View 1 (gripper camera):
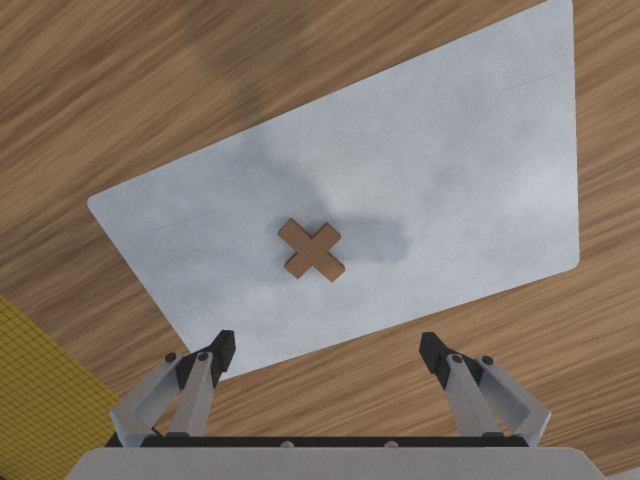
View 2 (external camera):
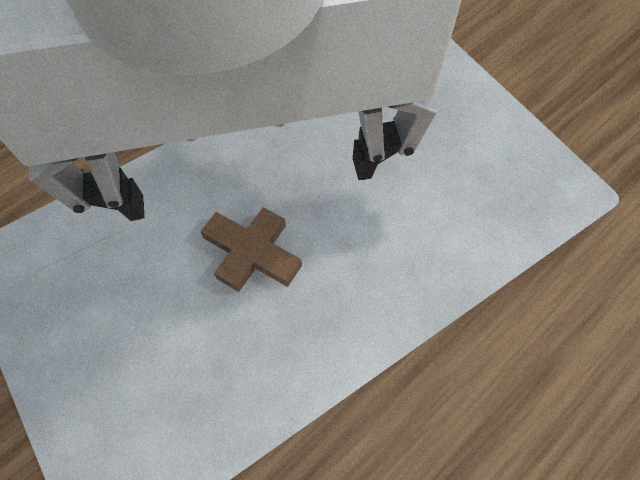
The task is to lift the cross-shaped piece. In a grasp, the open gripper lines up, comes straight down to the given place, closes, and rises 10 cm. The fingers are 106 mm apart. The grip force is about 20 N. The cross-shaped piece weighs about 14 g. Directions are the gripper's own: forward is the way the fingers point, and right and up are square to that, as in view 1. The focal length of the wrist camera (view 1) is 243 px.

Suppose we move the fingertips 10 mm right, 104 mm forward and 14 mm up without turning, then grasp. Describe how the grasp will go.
It's held firmly, and lifts cleanly.

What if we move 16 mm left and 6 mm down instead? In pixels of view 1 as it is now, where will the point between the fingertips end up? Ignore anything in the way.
(300, 349)

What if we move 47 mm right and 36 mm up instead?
(420, 286)

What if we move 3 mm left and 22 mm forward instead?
(322, 316)

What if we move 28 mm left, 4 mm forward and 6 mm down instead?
(281, 343)

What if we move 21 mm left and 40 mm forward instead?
(296, 300)

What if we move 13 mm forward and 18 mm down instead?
(326, 347)

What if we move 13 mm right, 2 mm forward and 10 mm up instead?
(352, 323)

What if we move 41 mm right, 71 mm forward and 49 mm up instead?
(378, 226)
